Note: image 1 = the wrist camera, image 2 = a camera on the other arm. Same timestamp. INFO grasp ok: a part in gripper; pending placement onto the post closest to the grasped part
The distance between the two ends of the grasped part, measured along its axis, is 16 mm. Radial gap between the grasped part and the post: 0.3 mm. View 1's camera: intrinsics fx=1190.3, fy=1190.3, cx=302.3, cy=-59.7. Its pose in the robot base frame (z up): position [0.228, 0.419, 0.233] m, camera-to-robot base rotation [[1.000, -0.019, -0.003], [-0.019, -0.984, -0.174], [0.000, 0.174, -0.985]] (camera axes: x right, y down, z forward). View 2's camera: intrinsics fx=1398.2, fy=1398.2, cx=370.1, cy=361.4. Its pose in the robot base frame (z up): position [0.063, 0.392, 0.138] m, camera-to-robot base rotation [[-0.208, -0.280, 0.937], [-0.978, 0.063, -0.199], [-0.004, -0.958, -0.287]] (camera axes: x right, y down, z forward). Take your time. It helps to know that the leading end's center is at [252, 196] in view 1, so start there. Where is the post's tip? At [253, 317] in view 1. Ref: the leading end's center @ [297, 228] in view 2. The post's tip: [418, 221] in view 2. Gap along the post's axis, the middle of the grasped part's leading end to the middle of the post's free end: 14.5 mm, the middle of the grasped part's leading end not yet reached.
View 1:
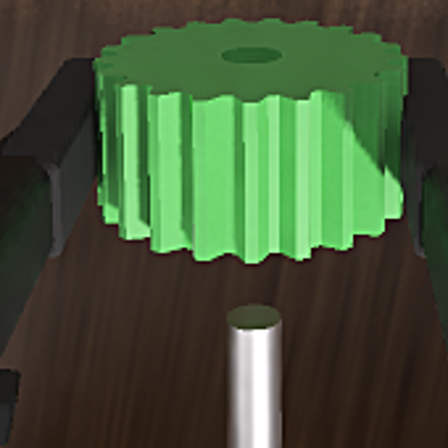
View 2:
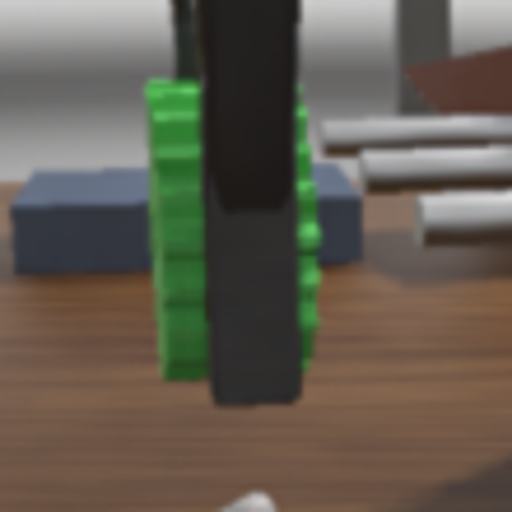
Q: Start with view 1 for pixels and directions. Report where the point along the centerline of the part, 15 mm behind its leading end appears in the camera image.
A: [251, 66]
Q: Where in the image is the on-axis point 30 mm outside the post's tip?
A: [251, 62]
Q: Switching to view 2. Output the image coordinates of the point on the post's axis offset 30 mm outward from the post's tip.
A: [162, 232]
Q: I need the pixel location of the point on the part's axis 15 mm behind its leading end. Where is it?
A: [166, 233]
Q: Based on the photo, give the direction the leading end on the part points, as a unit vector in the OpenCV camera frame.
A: [0.98, -0.06, 0.18]
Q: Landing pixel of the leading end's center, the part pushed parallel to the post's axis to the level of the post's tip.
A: [418, 223]
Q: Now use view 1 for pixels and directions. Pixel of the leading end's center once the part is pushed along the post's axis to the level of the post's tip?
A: [253, 316]
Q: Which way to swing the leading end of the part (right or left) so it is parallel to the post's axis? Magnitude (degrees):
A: 0°
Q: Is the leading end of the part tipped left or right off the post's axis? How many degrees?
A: 0°
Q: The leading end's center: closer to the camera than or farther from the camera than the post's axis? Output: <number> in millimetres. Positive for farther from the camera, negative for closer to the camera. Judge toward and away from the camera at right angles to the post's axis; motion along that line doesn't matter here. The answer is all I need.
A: 0.2
